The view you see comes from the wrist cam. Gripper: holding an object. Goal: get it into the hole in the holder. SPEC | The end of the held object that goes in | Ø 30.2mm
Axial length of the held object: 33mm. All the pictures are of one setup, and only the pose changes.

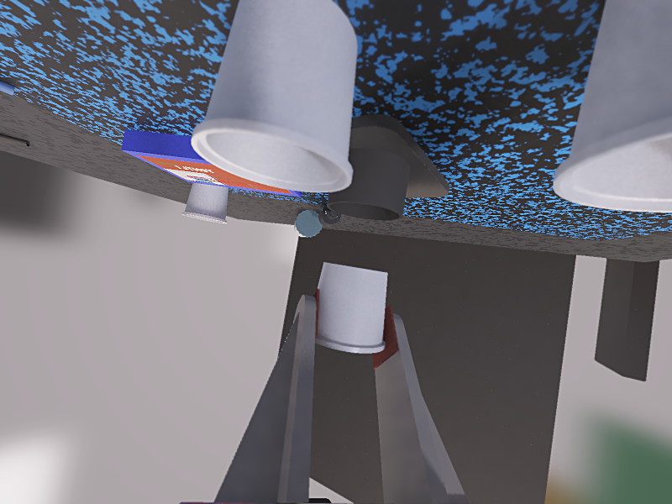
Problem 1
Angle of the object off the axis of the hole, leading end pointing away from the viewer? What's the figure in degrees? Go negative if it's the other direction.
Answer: 0
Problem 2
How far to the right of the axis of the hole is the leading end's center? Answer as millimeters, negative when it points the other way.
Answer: 0
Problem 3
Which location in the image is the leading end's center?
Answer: [355, 267]
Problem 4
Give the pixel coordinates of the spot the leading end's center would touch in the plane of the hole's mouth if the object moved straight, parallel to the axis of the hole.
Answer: [364, 212]

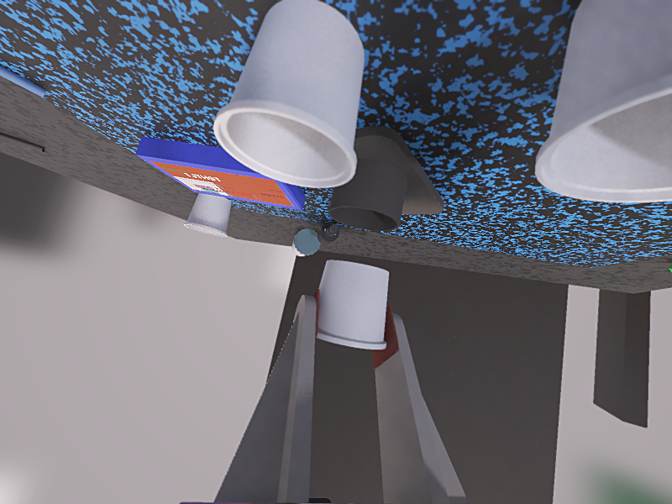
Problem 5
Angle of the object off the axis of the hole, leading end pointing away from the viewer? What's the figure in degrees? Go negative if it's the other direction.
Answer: 0
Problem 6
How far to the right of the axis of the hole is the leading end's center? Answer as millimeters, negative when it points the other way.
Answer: +2
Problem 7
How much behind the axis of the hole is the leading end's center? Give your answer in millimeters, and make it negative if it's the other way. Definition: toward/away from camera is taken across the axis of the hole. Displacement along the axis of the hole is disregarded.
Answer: -2
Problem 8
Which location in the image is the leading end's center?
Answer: [357, 267]
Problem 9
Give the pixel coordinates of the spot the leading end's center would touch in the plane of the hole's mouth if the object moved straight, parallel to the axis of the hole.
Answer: [366, 219]
